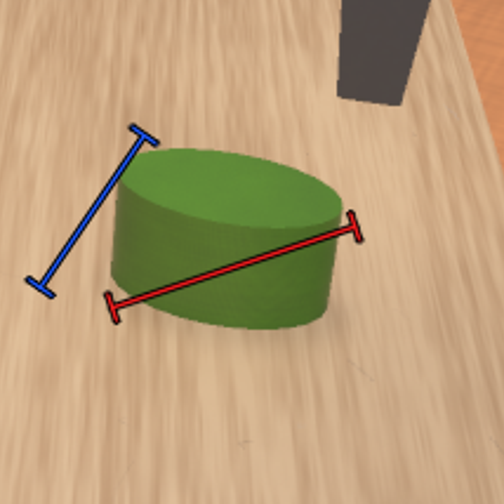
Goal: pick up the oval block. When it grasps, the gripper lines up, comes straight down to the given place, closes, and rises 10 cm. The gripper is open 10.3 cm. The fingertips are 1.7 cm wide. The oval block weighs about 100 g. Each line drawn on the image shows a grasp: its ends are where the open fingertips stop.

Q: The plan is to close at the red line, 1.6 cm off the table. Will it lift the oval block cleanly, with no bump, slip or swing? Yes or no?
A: Yes
